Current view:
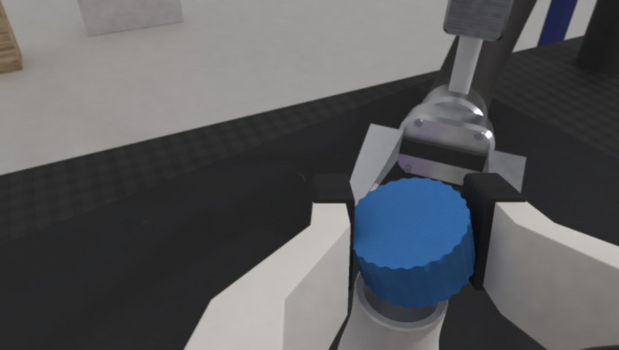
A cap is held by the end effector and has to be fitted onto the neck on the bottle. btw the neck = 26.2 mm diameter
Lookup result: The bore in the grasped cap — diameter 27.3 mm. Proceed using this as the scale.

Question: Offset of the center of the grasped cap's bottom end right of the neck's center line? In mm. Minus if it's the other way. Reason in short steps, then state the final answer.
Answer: Bottom at (416, 258), neck at (401, 289)
Gap along the axis ≈ 10.0 mm
Pushed straight on, it lands at (410, 282)
Its miss has a component of 8.1 px right
Scale that way ≈ 3.64 px/mm
Offset = 8.1 / 3.64 = 2.2 mm
Answer: 2.2

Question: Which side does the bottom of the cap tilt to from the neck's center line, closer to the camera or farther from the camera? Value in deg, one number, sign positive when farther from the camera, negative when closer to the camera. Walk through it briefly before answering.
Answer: Bottom at (416, 258)
10 mm back along its center line: (409, 234)
If it were straight, that would be at (421, 232)
The difference has a component of 3.1 px closer to the camera
At about 2.67 px/mm, that's 3.1 / 2.67 = 1.2 mm
Its upper end leans asin(1.2 / 10) = 7° that way, so its bottom points farther from the camera
Answer: 7

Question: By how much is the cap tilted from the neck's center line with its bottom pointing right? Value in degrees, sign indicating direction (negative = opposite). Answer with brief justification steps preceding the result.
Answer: Bottom at (416, 258)
10 mm back along its center line: (409, 234)
If it were straight, that would be at (421, 232)
The difference has a component of 11.6 px left
At about 3.96 px/mm, that's 11.6 / 3.96 = 2.9 mm
Its upper end leans asin(2.9 / 10) = 17° that way, so its bottom points right
Answer: 17

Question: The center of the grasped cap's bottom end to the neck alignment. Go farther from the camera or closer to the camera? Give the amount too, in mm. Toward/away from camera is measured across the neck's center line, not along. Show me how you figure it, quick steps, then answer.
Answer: Bottom at (416, 258), neck at (401, 289)
Gap along the axis ≈ 10.0 mm
Pushed straight on, it lands at (410, 282)
Its miss has a component of 9.6 px farther from the camera
Scale that way ≈ 2.74 px/mm
Offset = 9.6 / 2.74 = 3.5 mm
Answer: closer, 3.5 mm
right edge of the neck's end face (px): (446, 301)
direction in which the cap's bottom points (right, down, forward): [0.31, 0.73, 0.61]
